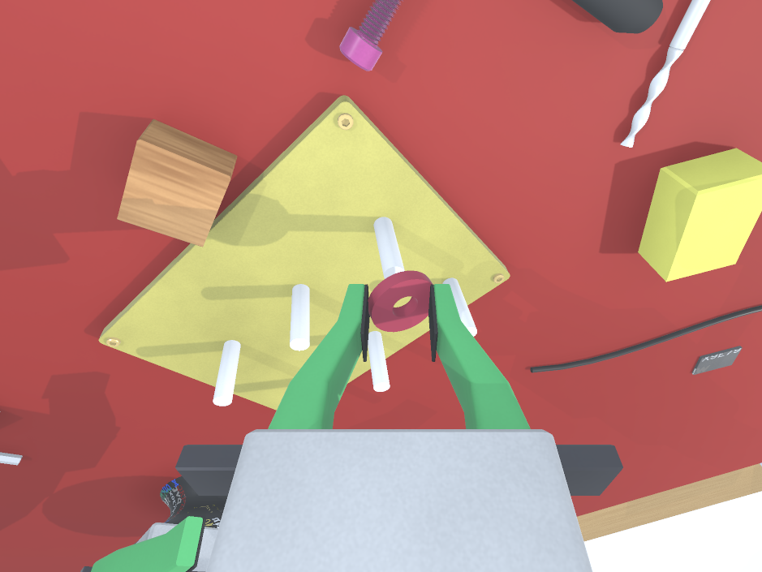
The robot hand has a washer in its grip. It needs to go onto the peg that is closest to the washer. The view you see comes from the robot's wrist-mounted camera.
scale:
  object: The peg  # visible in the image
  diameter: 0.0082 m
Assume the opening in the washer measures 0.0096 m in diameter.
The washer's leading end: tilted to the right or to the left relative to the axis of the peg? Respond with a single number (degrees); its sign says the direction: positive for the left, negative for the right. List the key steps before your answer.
Leading end at [399, 297]
10 mm back along its center line: [410, 316]
If it were straight, that would be at [404, 318]
The difference has a component of 6.3 px to the right
At about 2.96 px/mm, that's 6.3 / 2.96 = 2.1 mm
Its back end leans asin(2.1 / 10) = 12° that way, so its leading end points to the left
Answer: +12

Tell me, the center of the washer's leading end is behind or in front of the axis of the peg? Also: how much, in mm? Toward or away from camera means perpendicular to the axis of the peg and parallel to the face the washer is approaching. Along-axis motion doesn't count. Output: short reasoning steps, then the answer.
Leading end at [399, 297], peg at [394, 274]
Gap along the axis ≈ 12.5 mm
Pushed straight on, it lands at [394, 274]
Its miss has a component of 0.6 px toward the viewer
Scale that way ≈ 1.95 px/mm
Offset = 0.6 / 1.95 = 0.3 mm
Answer: 0.3 mm in front

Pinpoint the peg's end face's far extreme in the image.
[396, 282]

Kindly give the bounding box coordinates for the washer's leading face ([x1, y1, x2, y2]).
[367, 270, 431, 322]

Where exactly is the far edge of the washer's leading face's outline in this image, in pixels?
[404, 318]

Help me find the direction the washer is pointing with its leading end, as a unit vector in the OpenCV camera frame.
[-0.37, -0.62, 0.69]

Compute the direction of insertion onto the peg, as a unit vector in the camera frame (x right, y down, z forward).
[-0.16, -0.66, 0.74]
